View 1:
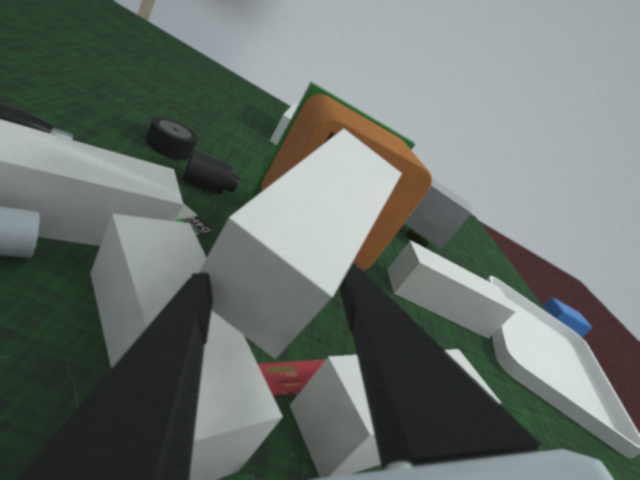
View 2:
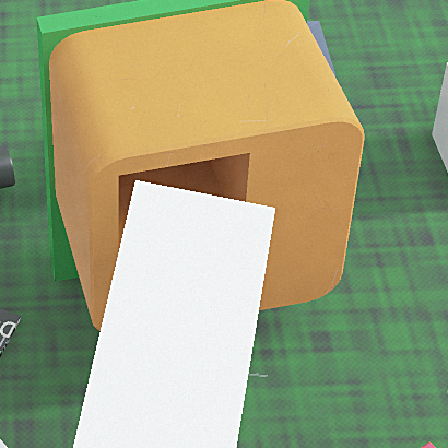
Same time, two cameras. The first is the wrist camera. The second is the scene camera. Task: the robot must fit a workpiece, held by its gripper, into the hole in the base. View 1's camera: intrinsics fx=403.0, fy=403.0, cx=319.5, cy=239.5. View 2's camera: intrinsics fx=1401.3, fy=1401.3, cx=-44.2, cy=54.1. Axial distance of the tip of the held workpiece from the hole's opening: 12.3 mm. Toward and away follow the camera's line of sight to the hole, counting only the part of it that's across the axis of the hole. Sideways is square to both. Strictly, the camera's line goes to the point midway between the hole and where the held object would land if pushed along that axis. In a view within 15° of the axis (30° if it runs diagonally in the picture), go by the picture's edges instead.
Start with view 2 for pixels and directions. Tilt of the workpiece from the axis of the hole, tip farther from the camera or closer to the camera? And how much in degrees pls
Closer, 4°

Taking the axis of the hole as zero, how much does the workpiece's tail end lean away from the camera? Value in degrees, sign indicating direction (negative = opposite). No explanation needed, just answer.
4

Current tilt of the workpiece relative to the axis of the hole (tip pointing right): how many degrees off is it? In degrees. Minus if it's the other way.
27

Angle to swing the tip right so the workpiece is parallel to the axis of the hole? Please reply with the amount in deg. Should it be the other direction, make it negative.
-27

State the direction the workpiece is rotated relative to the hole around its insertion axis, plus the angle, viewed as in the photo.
clockwise, 2°

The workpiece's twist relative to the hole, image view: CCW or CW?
CW

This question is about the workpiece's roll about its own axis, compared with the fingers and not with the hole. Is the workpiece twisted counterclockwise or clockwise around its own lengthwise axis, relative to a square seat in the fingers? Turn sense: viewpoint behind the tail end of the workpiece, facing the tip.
Clockwise

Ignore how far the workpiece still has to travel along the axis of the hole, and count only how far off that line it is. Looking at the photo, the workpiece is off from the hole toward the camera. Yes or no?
Yes

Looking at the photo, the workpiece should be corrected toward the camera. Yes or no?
No

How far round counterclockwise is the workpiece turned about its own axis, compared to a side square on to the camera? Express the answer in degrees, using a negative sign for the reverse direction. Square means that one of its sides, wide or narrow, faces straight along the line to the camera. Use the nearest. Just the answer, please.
1
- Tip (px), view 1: [352, 177]
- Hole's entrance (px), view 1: [342, 175]
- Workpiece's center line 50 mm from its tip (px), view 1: [320, 216]
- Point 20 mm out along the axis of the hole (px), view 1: [348, 191]
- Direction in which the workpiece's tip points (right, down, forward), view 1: [0.35, -0.46, 0.82]
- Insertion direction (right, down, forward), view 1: [-0.12, -0.54, 0.83]
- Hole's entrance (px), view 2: [182, 209]
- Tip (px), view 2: [199, 229]
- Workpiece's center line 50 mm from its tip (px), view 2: [166, 395]
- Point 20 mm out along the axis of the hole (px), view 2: [202, 262]
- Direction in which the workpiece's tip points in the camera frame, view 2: [0.27, -0.78, 0.57]
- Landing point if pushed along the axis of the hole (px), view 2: [187, 196]
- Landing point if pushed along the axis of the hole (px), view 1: [348, 168]

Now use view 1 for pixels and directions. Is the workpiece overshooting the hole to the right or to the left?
right

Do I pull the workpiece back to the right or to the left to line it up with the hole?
left
